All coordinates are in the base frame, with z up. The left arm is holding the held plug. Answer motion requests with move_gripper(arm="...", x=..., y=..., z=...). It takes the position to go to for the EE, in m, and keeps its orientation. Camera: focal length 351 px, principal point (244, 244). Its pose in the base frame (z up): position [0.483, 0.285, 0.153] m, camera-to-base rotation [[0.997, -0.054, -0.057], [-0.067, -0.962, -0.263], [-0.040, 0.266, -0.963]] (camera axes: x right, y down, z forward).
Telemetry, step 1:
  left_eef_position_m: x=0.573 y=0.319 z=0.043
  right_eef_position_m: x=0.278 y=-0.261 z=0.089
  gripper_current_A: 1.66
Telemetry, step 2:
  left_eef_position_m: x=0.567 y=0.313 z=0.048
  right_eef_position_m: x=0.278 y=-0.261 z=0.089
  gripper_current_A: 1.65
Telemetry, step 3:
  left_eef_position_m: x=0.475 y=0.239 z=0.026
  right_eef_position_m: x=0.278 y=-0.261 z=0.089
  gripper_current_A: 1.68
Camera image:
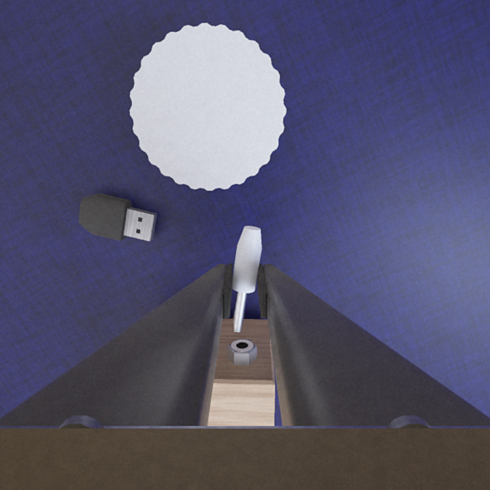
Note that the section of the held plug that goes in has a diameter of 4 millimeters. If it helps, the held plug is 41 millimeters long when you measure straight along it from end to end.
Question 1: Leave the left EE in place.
move_gripper(arm="left", x=0.475, y=0.239, z=0.026)

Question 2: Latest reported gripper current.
1.68 A

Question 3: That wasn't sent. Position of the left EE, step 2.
x=0.567 y=0.313 z=0.048
